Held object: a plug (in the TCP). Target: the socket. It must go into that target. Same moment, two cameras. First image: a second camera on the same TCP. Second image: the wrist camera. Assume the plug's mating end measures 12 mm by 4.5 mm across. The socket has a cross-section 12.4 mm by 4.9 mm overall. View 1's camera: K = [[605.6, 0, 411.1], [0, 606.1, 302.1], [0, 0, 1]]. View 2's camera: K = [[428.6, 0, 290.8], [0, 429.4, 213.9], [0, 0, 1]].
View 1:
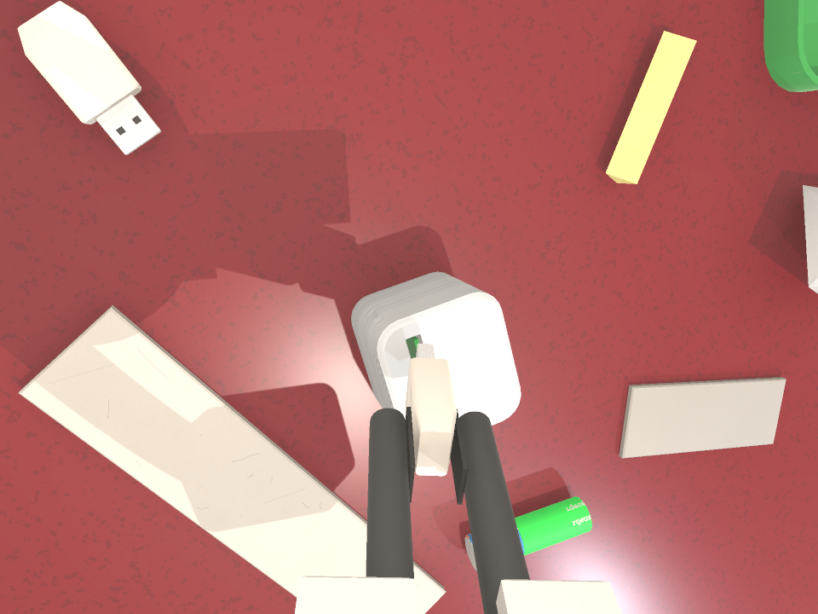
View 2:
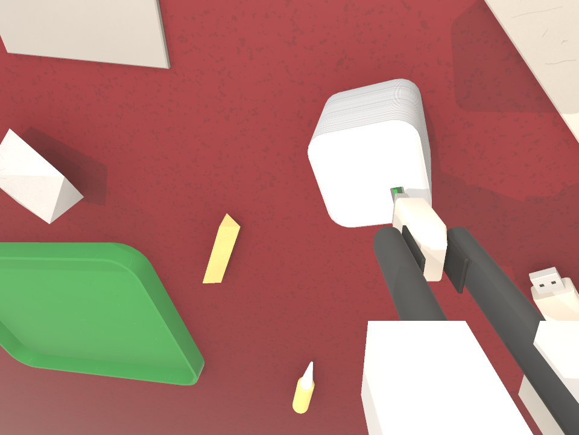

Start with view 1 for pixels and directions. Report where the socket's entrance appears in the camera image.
(418, 355)
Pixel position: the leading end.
(423, 361)
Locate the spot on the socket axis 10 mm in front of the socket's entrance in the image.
(429, 366)
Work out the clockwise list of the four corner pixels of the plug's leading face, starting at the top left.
(417, 342), (433, 343), (429, 378), (413, 378)
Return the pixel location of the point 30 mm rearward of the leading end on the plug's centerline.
(431, 429)
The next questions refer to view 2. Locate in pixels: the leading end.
(399, 208)
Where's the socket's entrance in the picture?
(399, 200)
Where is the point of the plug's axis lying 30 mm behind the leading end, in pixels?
(422, 247)
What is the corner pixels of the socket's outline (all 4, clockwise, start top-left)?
(389, 188), (403, 186), (409, 212), (396, 214)
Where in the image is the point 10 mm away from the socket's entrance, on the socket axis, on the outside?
(398, 217)
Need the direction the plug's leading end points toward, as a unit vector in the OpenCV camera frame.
[-0.01, -0.41, 0.91]
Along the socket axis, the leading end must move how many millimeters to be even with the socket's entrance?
4.8 mm
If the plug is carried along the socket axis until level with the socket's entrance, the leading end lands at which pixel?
(399, 200)
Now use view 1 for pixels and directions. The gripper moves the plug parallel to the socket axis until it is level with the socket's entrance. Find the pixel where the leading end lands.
(418, 356)
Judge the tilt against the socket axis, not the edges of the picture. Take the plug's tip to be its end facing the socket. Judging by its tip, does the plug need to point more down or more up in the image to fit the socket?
down
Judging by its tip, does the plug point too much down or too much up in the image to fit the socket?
up
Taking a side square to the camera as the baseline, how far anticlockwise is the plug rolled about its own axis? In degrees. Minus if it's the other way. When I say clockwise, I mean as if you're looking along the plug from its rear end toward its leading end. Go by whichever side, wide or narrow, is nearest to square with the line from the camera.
-11
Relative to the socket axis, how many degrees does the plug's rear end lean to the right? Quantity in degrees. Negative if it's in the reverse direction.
-14
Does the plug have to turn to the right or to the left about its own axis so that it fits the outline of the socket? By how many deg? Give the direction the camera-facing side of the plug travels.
left, 18 degrees
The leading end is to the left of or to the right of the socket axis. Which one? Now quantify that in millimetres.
left, 0.1 mm
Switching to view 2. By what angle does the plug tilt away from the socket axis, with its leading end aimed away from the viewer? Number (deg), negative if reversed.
15
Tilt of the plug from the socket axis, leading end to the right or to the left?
left
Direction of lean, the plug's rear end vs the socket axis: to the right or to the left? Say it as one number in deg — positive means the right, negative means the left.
15
